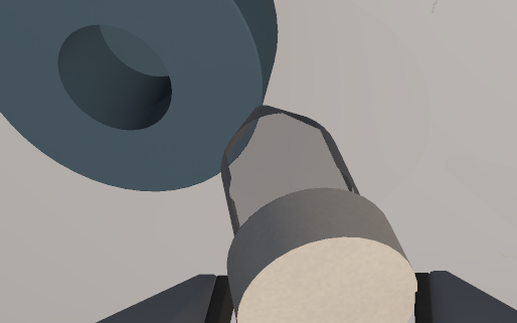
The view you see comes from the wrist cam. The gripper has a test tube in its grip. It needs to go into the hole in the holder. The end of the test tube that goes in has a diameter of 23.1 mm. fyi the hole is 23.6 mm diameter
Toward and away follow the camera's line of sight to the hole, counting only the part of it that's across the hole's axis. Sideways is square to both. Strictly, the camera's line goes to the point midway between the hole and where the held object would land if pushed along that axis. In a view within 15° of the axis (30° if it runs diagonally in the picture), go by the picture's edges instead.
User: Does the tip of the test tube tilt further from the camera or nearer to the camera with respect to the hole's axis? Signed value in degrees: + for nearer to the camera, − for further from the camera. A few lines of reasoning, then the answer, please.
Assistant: Tip at (264, 117)
50 mm back along its center line: (314, 263)
If it were straight, that would be at (223, 272)
The difference has a component of 36.6 px nearer to the camera
At about 4.74 px/mm, that's 36.6 / 4.74 = 7.7 mm
Its rear end leans asin(7.7 / 50) = 9° that way, so its tip points further from the camera
Answer: -9
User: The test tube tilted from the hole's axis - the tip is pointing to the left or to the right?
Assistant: left
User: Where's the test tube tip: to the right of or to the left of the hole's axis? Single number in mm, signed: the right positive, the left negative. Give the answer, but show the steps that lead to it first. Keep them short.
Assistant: Tip at (264, 117), hole at (115, 80)
Gap along the axis ≈ 4.0 mm
Pushed straight in, it lands at (266, 108)
Its miss has a component of 149.1 px to the right
Scale that way ≈ 4.94 px/mm
Offset = 149.1 / 4.94 = 30.2 mm
Answer: +30.2
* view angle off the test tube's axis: 28°
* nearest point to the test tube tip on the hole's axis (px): (110, 89)
